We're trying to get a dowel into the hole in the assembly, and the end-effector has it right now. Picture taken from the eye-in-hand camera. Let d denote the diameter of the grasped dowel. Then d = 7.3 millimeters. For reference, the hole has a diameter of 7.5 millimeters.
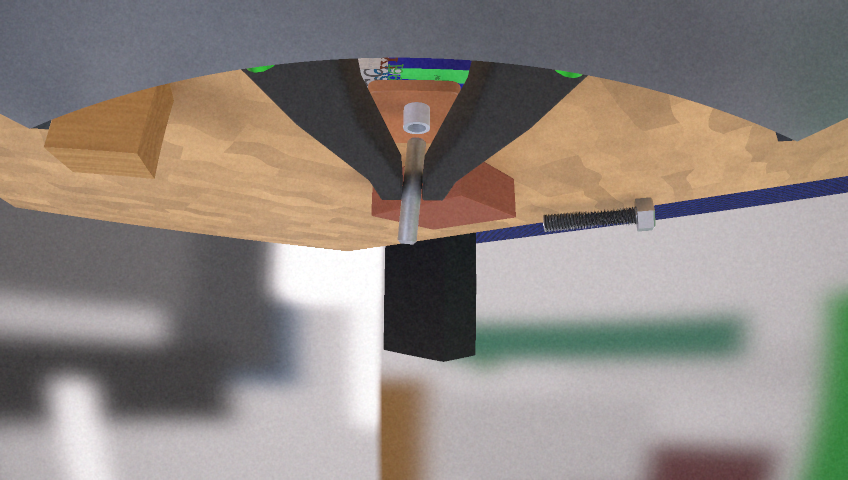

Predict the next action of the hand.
Swing the dowel's rear end 4.8 deg right and 9.8 deg closer to the camera, pivoting on its leading end. Move the dowel 2 mm farther from the camera. Then guide it straight in.

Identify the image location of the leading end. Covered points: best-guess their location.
(417,139)

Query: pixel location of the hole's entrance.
(416,128)

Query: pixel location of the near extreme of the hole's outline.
(416,123)

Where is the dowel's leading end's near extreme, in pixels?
(417,137)

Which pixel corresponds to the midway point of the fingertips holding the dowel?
(412,187)

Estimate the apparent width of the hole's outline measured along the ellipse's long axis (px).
19

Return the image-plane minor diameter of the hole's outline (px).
8

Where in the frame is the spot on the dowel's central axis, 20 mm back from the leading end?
(412,189)

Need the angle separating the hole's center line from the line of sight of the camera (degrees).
62.7

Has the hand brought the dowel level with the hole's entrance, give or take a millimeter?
No

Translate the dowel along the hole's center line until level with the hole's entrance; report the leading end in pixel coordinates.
(417,125)

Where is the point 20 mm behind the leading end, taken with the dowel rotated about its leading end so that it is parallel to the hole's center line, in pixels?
(416,187)
